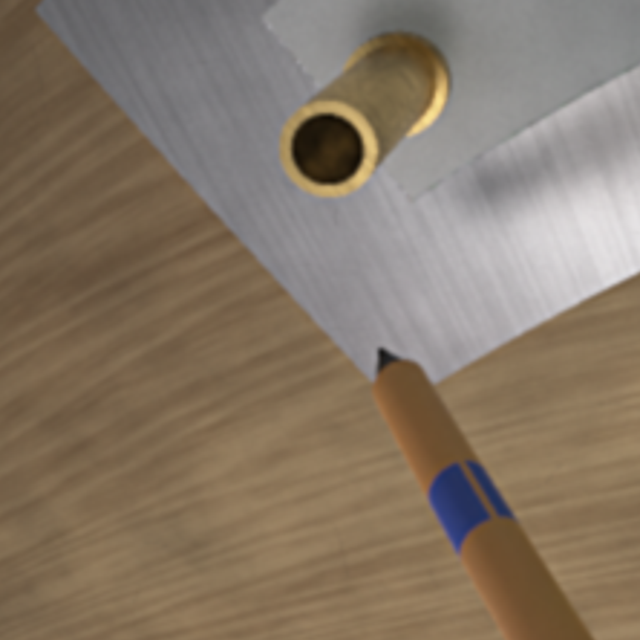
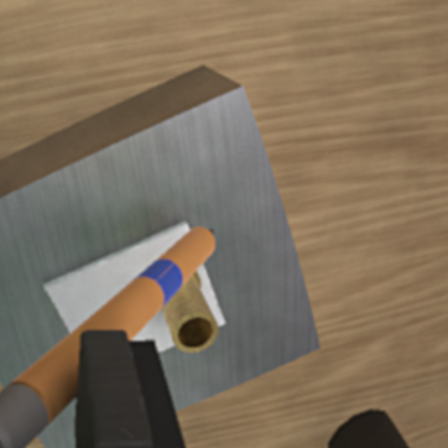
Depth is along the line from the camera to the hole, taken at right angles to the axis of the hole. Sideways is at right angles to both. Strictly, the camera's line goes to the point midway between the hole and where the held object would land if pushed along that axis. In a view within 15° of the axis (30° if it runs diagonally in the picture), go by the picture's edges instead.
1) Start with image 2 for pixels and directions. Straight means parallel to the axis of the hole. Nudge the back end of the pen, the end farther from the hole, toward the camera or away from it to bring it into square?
Away from it

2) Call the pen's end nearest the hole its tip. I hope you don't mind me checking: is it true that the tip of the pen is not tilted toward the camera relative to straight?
Yes

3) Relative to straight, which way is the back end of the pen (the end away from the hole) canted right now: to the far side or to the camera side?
Camera side

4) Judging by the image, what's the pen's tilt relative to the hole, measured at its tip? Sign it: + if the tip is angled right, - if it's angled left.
25°

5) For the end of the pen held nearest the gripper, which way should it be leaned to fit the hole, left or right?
right

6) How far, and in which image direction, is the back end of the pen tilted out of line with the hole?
25° to the left

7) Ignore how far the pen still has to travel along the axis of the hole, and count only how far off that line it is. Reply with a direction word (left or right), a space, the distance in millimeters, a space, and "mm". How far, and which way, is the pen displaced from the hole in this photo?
right 21 mm

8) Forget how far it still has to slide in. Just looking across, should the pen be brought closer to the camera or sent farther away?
farther away

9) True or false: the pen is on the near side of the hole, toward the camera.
True
